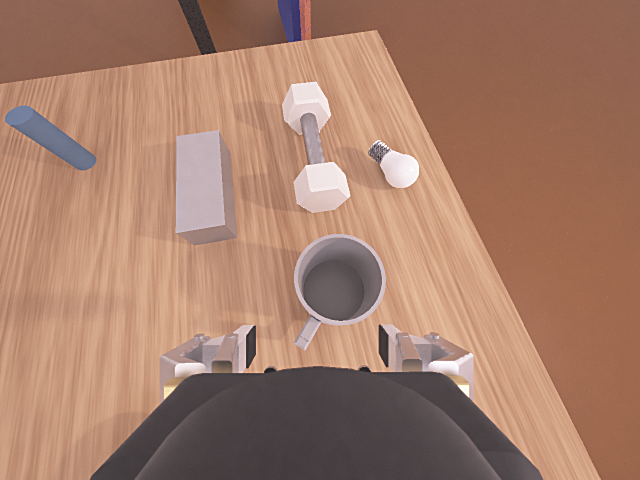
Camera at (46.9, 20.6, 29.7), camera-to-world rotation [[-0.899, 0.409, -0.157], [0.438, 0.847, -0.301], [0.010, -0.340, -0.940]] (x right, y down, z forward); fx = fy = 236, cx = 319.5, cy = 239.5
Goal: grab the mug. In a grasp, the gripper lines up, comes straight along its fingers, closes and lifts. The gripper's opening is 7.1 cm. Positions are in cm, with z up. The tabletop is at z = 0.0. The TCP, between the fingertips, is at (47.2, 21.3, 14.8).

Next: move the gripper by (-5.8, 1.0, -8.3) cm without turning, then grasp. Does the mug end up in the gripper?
No.

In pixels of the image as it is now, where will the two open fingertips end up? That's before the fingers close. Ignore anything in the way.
(340, 315) and (415, 315)

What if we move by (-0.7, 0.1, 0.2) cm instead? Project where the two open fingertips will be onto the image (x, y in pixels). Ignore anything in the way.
(267, 334) and (390, 334)

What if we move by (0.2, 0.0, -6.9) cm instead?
(273, 336) and (356, 335)

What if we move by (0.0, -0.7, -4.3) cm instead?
(266, 327) and (360, 326)
